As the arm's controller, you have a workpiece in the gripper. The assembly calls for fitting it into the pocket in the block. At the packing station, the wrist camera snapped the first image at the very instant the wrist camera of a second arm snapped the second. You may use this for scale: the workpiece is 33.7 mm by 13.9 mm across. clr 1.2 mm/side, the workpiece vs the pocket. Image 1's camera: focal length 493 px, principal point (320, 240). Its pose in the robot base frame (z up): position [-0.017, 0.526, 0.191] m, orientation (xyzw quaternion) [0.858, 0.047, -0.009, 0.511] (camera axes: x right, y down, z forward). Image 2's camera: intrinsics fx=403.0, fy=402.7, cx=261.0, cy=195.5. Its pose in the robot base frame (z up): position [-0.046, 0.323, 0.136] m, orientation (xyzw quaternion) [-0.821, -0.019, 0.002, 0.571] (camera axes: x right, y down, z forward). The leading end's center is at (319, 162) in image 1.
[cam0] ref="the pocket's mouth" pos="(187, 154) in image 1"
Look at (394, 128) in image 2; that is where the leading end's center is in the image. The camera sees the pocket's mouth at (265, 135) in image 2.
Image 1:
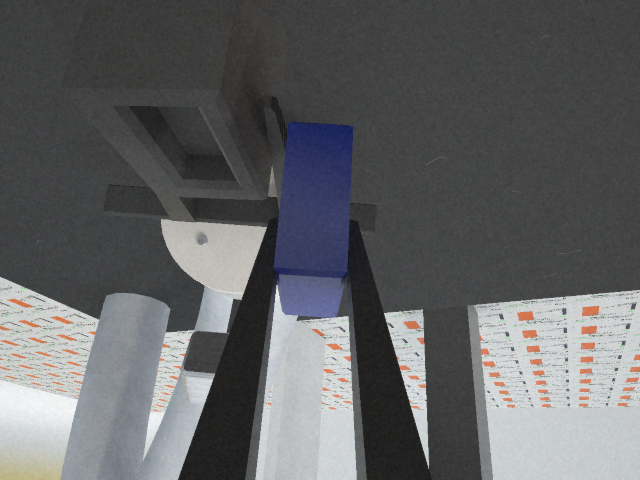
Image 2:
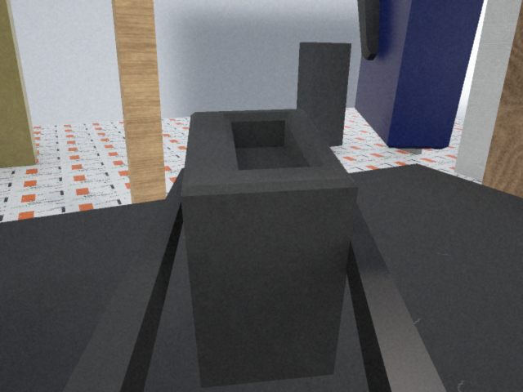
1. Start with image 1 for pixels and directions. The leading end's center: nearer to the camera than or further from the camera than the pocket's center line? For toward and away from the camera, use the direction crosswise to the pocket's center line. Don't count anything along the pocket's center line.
Nearer
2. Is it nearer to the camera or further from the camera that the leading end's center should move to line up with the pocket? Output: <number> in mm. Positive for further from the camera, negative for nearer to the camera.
9
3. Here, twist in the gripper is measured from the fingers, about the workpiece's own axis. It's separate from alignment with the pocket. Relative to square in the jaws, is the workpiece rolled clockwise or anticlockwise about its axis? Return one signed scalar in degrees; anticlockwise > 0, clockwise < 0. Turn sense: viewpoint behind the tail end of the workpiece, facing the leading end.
0.0
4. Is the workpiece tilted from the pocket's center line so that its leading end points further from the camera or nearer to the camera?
Further
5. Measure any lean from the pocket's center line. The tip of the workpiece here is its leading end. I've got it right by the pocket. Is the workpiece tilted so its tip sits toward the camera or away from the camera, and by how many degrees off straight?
Tip away from the camera, 2.5°
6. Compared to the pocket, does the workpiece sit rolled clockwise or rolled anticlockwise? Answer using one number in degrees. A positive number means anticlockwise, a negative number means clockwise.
-6.3
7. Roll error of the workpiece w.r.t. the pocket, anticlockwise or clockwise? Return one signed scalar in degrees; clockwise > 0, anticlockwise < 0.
6.3
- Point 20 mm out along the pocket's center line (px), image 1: (172, 227)
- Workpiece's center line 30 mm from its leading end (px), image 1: (311, 278)
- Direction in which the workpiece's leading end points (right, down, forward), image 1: [0.06, -0.92, 0.38]
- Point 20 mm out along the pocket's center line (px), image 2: (266, 53)
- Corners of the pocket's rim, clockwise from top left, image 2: (230, 115), (285, 113), (313, 162), (239, 166)
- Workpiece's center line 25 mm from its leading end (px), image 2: (412, 24)
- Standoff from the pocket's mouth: 1 mm
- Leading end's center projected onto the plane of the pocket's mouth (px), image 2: (393, 131)
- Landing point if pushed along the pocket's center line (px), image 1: (319, 158)
